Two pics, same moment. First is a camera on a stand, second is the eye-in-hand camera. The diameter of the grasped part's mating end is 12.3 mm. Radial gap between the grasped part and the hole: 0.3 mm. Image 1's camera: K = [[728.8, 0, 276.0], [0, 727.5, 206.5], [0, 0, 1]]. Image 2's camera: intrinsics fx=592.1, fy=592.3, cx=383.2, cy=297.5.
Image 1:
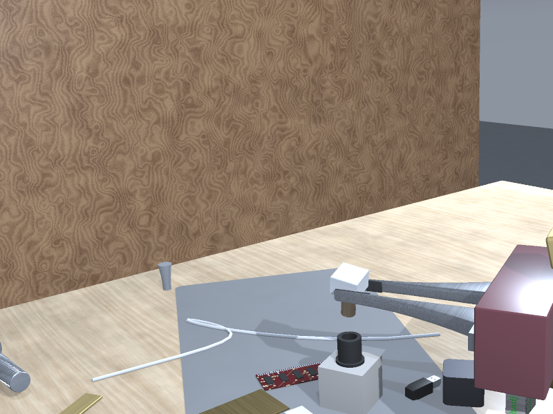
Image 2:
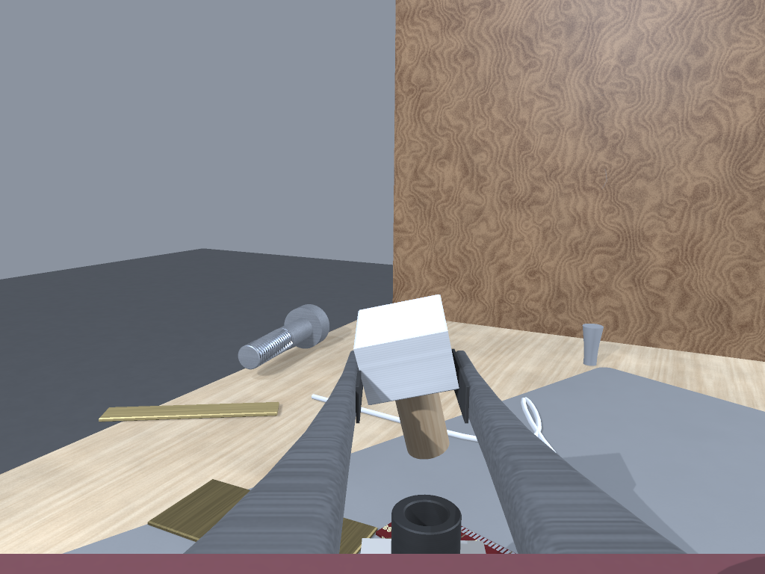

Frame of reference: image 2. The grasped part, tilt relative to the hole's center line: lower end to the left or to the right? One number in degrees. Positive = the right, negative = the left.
12
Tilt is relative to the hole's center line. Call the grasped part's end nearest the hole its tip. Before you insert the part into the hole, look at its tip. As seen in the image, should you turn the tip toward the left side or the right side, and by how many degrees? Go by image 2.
The left side, 12 degrees
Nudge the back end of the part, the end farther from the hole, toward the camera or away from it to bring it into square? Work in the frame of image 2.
Away from it
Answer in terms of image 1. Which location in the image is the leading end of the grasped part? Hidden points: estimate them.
(348, 312)
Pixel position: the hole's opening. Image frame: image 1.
(349, 336)
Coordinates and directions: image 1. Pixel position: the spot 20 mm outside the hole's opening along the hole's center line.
(348, 314)
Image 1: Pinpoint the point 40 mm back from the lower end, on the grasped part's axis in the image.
(349, 273)
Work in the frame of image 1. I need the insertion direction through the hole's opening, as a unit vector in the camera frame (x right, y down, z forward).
[0.06, 0.96, 0.26]
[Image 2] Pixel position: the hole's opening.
(426, 512)
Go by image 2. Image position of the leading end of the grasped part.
(428, 445)
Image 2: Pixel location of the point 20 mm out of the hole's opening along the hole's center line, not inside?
(428, 449)
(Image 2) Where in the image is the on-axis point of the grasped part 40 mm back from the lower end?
(399, 321)
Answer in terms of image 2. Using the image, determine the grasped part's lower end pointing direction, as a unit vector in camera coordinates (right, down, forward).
[0.21, 0.91, 0.36]
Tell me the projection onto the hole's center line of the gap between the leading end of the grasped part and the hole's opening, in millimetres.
21.4 mm
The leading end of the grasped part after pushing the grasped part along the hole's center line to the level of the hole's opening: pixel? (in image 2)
(426, 512)
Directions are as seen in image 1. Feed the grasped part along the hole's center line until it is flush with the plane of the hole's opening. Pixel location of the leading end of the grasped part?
(349, 336)
